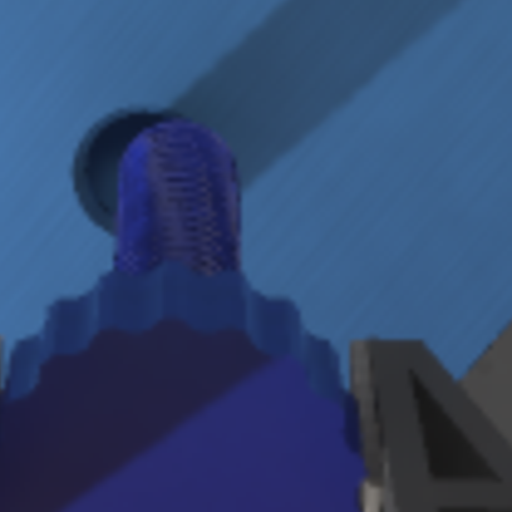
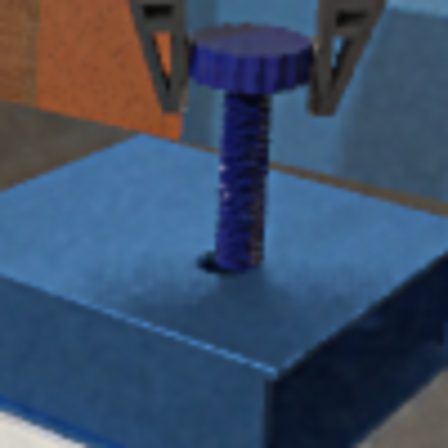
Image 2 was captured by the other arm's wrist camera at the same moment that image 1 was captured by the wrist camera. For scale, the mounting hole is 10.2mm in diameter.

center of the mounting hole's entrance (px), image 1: (145, 174)
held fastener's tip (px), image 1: (179, 173)
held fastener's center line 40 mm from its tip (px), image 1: (174, 443)
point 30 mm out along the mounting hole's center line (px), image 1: (135, 363)
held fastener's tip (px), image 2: (239, 261)
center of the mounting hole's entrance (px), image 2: (224, 262)
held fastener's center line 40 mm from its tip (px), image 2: (249, 69)
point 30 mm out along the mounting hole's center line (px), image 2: (232, 119)
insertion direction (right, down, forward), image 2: [-0.05, 0.98, 0.21]
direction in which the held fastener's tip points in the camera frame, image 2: [-0.05, 0.98, 0.21]
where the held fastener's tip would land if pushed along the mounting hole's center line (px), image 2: (238, 262)
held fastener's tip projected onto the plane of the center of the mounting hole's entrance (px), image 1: (179, 172)
